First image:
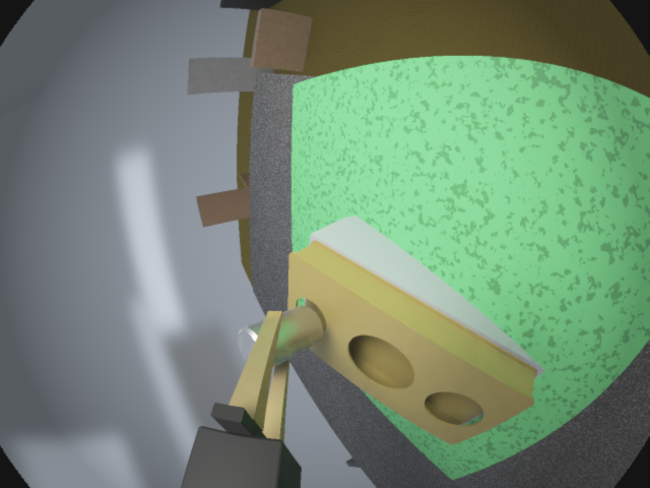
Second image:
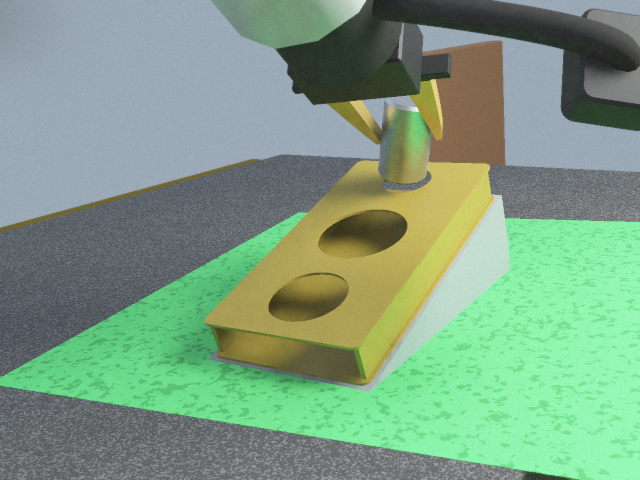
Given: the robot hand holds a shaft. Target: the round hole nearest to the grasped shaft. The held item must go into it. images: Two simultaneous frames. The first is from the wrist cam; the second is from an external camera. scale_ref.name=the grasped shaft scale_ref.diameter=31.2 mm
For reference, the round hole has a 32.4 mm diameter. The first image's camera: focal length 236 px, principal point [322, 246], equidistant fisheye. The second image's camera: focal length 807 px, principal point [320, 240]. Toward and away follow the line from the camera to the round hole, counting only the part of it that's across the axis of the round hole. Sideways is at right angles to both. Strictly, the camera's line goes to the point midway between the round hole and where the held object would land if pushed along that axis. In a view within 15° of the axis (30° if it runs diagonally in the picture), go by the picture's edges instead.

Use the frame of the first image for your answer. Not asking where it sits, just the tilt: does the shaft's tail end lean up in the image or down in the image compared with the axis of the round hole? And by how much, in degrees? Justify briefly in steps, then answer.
Tip at [308, 324]
50 mm back along its center line: [254, 349]
If it were straight, that would be at [257, 363]
The difference has a component of 12.8 px up in the image
At about 1.56 px/mm, that's 12.8 / 1.56 = 8.2 mm
Its tail end leans asin(8.2 / 50) = 9° that way, so its tip points down in the image
=> 9° up
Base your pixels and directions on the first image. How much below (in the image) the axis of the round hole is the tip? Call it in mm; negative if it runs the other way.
4.5
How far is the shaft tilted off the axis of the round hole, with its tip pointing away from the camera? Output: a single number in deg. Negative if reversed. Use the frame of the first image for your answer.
14
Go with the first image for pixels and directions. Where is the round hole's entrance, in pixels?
[310, 315]
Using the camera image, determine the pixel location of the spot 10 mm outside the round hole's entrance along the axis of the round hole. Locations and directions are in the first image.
[301, 322]
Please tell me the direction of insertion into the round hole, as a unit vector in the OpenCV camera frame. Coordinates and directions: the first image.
[0.65, -0.37, 0.66]
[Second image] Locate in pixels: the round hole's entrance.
[406, 180]
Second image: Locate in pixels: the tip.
[402, 173]
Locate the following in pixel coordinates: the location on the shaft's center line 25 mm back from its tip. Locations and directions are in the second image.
[405, 139]
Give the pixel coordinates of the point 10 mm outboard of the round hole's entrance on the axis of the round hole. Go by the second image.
[404, 166]
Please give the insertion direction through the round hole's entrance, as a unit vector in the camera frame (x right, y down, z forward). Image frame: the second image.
[0.23, 0.84, 0.48]
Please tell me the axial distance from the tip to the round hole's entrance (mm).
7.8
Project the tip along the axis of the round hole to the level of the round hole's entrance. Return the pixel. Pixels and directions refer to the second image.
[404, 184]
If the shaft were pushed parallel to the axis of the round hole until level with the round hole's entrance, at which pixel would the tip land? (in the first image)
[315, 318]
